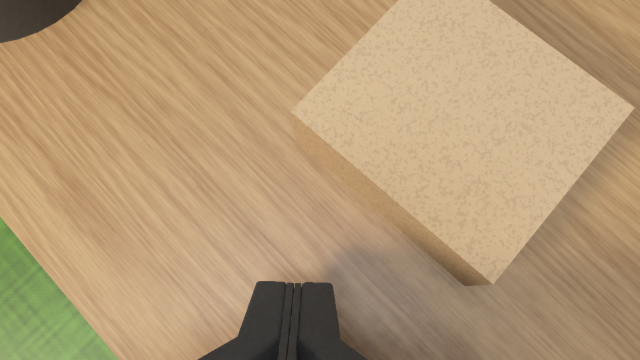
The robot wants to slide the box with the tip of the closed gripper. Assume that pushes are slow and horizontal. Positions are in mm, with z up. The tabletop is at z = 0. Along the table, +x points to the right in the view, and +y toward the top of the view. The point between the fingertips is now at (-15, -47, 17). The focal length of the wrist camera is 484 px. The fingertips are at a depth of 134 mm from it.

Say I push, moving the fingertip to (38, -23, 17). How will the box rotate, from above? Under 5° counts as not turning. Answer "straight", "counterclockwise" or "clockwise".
counterclockwise

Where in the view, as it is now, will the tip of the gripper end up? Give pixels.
(479, 217)

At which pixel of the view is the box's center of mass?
(450, 125)

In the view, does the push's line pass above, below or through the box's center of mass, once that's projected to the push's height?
Below it
